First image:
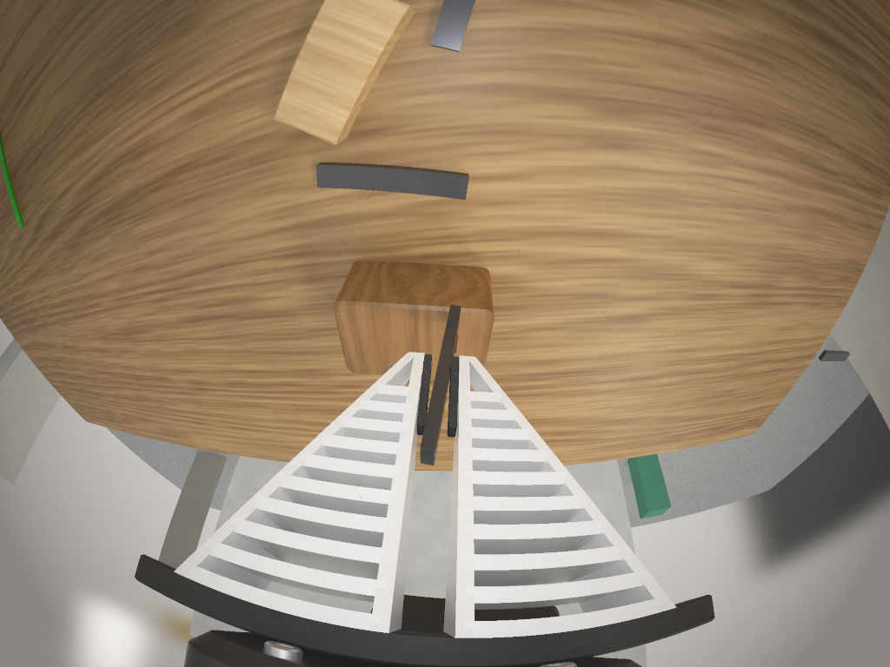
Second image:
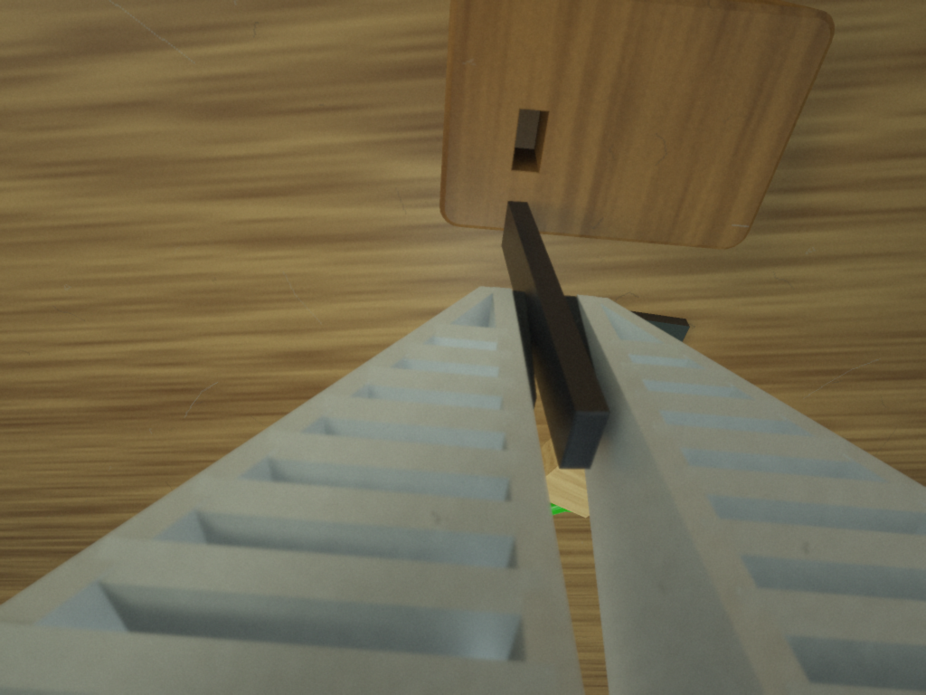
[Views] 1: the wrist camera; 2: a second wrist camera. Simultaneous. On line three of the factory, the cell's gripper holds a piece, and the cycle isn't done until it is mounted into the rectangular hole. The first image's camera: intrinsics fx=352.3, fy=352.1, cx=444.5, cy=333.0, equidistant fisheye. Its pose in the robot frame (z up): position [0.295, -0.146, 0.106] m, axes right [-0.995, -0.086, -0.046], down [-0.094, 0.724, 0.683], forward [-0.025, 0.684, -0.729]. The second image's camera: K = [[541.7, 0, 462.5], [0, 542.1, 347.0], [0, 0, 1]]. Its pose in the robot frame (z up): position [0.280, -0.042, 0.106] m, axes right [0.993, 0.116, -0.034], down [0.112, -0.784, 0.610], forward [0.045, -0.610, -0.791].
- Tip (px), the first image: [454, 314]
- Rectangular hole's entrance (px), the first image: [450, 344]
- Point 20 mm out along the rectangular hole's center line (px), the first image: [447, 393]
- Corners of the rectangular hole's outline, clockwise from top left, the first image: [444, 334], [457, 334], [455, 354], [443, 353]
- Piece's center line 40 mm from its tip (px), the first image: [432, 430]
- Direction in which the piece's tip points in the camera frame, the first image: [0.14, -0.68, 0.72]
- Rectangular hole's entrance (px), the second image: [529, 141]
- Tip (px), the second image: [513, 223]
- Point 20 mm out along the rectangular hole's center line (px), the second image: [540, 194]
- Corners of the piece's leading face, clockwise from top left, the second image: [507, 200], [527, 201], [519, 245], [501, 244]
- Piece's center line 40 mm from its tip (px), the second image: [567, 391]
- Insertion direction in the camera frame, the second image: [0.03, -0.61, 0.79]
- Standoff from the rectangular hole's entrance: 0.3 mm
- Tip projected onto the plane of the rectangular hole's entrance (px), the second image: [513, 222]
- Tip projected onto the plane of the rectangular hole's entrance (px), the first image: [455, 314]
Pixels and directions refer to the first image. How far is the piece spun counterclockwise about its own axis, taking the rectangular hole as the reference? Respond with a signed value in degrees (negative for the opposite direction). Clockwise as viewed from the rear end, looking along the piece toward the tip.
-1
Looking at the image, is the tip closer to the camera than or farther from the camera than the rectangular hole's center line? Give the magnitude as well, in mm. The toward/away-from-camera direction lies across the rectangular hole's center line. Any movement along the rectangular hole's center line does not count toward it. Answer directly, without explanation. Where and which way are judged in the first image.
Closer, 12.8 mm
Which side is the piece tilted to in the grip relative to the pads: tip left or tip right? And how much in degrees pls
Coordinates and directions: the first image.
Right, 6°
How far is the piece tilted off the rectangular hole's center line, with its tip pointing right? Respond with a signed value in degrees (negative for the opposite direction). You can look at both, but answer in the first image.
6
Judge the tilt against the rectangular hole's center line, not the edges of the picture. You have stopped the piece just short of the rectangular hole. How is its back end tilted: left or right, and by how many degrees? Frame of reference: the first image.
Left, 6°
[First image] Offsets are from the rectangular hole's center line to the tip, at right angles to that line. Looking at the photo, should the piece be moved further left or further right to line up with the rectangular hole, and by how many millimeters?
Further left, 1.0 mm
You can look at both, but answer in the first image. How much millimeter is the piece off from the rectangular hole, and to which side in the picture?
1.0 mm to the right
